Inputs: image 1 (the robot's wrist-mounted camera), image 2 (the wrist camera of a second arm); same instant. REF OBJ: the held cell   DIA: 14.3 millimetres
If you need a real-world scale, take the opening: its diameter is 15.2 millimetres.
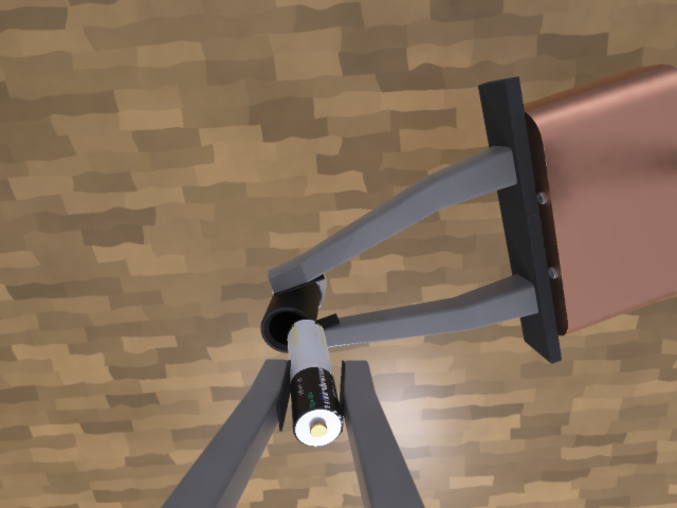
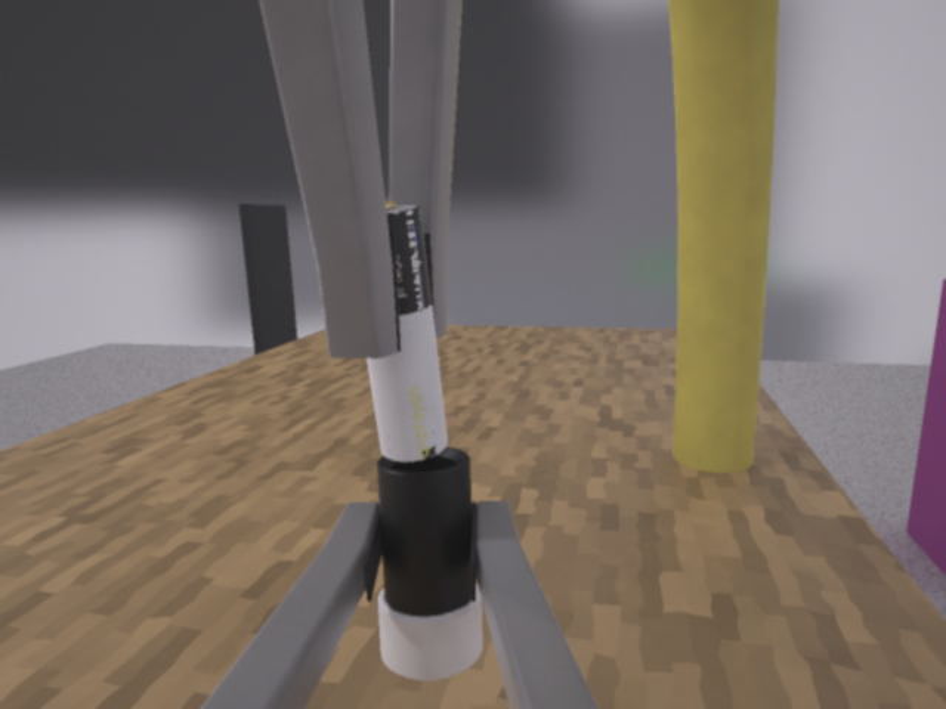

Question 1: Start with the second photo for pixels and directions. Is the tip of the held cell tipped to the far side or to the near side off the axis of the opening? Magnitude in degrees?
10° to the far side
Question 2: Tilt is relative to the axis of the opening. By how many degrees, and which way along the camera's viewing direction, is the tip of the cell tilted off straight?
10° away from the camera
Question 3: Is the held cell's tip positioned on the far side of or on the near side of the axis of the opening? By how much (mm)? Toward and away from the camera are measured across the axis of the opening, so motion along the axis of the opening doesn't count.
8.2 mm to the near side
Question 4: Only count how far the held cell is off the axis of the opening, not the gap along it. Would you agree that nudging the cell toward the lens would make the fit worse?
Yes
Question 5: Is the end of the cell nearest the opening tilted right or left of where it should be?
right
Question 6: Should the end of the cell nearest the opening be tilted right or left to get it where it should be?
left
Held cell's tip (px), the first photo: (305, 335)
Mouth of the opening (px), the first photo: (286, 331)
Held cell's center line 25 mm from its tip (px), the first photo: (311, 374)
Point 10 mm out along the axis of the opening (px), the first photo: (282, 344)
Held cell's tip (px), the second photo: (414, 446)
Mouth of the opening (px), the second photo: (423, 458)
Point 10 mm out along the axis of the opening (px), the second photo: (421, 416)
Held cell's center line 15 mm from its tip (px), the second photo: (405, 381)
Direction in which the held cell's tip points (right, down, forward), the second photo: [0.09, 0.94, 0.33]
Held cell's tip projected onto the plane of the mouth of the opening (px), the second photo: (415, 470)
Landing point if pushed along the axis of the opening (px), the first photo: (307, 328)
